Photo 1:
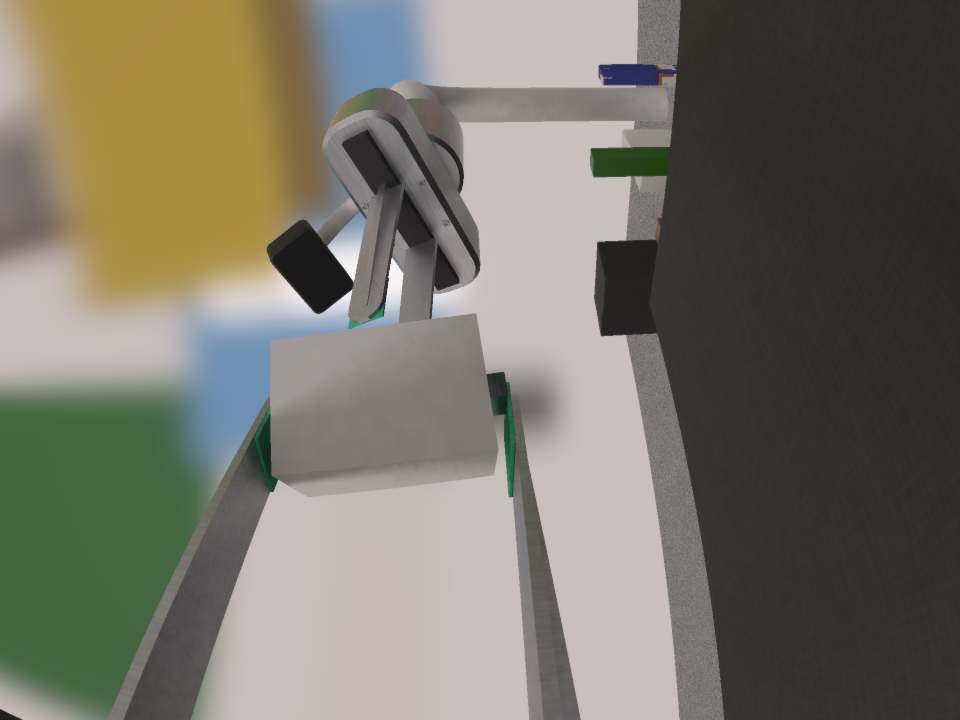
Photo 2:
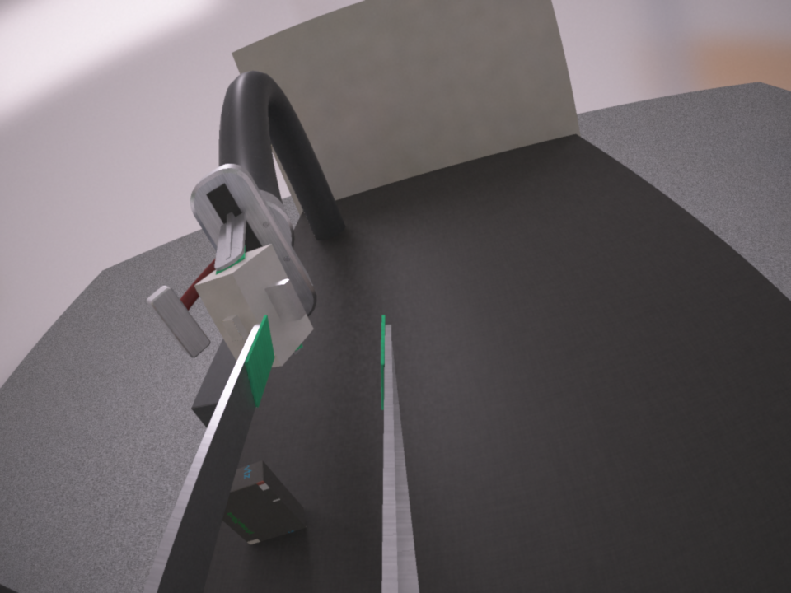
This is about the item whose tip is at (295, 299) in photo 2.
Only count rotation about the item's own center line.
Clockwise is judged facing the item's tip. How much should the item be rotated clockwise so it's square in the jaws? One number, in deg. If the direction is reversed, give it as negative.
-8
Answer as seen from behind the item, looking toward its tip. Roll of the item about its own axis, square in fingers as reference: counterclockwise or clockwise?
counterclockwise
